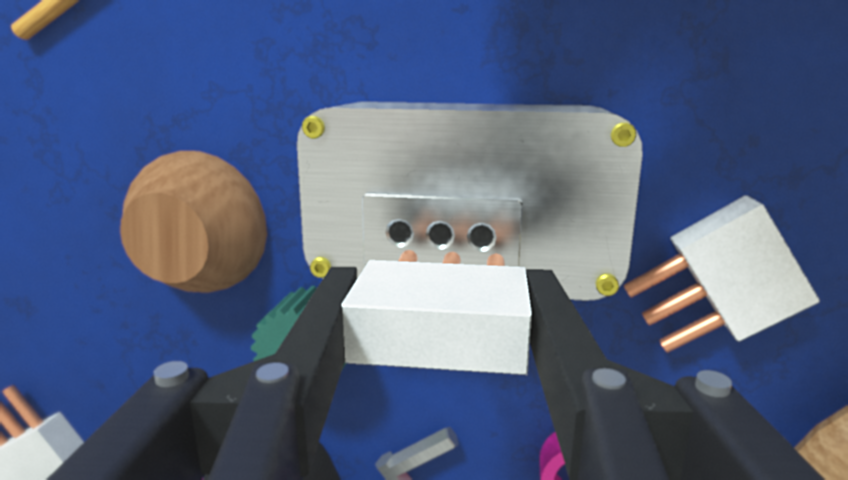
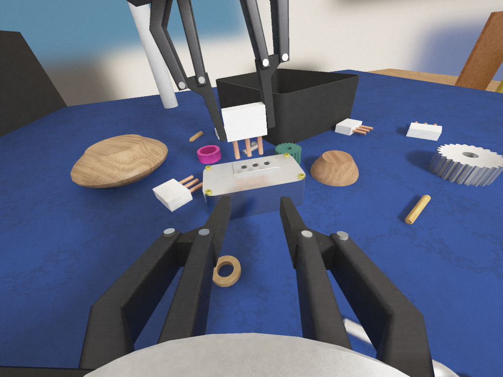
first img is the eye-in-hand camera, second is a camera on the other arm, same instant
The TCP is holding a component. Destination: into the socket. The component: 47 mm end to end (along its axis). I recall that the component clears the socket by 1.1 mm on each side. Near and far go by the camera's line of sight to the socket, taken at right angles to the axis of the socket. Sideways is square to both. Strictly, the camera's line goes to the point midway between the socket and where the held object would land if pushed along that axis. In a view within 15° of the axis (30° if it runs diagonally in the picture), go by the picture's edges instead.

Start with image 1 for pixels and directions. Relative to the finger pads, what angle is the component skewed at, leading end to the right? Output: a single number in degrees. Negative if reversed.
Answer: 5
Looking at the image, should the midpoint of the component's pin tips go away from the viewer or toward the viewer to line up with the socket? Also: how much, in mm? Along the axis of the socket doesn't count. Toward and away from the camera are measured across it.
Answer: Toward, 2.5 mm
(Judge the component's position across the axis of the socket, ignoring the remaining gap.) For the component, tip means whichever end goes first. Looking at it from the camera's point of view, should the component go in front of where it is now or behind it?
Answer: front
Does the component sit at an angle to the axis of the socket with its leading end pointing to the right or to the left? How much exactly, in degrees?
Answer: Left, 2°
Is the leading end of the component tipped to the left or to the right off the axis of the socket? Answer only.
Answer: Left
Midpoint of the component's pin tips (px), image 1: (452, 259)
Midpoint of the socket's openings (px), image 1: (440, 235)
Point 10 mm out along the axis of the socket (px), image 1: (435, 245)
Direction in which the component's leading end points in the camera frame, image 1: [0.11, -0.31, 0.94]
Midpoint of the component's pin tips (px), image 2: (249, 155)
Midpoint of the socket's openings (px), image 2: (255, 164)
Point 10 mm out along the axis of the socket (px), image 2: (254, 155)
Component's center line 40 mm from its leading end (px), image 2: (243, 115)
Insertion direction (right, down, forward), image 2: [0.08, 0.79, 0.61]
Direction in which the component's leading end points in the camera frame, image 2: [0.12, 0.79, 0.60]
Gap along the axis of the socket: 8.7 mm
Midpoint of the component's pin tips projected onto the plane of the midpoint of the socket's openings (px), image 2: (250, 163)
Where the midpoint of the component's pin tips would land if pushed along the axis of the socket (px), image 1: (455, 250)
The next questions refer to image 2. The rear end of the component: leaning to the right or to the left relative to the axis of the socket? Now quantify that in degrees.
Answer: Left, 2°
